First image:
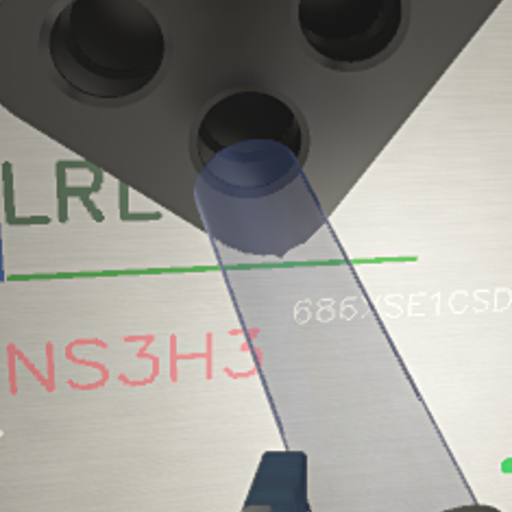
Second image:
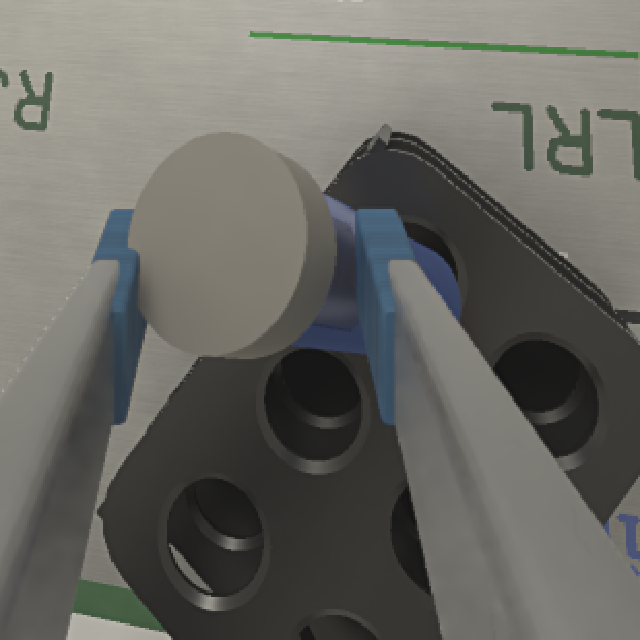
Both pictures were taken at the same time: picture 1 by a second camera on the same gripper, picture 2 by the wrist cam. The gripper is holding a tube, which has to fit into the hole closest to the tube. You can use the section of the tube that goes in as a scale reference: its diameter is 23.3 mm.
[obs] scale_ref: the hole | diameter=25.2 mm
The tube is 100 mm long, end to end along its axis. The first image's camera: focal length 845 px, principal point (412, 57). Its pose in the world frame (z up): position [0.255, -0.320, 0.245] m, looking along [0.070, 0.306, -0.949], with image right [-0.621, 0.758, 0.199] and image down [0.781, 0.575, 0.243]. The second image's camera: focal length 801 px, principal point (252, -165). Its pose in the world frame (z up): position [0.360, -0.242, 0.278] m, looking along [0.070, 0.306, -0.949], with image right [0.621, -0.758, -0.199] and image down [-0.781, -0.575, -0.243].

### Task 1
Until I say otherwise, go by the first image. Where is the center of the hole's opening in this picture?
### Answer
(250, 142)

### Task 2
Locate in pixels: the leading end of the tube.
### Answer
(246, 179)

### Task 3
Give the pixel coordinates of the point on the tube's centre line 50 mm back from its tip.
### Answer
(325, 358)

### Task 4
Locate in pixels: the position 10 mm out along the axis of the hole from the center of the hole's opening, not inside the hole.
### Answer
(250, 157)

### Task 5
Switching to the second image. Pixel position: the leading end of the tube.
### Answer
(412, 300)

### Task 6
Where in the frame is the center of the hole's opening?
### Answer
(408, 276)

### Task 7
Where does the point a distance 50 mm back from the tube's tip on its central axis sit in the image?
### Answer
(337, 276)

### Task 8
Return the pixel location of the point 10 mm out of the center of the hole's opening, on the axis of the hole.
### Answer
(407, 288)

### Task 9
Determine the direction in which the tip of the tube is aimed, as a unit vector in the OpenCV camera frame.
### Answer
[0.42, 0.52, 0.74]

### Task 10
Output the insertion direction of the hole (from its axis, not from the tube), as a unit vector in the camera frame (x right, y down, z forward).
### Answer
[0.20, 0.24, 0.95]

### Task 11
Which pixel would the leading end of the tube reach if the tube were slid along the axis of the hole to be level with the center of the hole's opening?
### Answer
(412, 274)

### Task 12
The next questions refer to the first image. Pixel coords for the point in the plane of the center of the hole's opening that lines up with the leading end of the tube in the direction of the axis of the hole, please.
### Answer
(245, 145)

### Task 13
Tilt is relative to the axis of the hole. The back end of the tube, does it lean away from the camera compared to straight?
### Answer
Yes

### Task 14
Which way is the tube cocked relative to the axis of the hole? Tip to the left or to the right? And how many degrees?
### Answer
Left, 15 degrees

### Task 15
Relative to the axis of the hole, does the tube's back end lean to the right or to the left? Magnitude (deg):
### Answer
Right, 15 degrees

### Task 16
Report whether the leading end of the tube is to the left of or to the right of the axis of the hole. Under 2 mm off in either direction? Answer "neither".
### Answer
neither

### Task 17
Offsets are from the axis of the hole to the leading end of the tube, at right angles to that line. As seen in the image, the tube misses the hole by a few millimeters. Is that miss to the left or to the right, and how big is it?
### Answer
To the left, 1.1 mm

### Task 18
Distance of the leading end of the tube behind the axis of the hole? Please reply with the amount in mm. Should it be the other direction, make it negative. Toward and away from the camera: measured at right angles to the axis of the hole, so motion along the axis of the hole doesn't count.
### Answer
0.7
